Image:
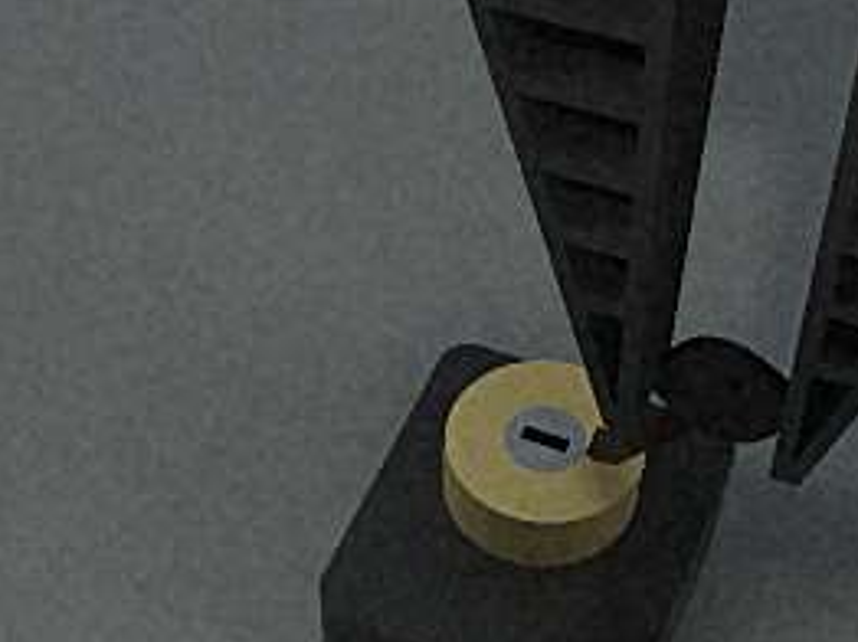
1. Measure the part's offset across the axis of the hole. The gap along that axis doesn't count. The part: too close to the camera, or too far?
Too close
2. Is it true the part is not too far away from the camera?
Yes
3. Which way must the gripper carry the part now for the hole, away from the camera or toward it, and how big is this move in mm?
Away from the camera, 2 mm.
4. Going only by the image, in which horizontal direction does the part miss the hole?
Rightward
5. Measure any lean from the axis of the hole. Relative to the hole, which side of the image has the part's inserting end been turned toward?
Left
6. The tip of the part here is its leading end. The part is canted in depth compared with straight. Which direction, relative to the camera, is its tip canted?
Away from the camera
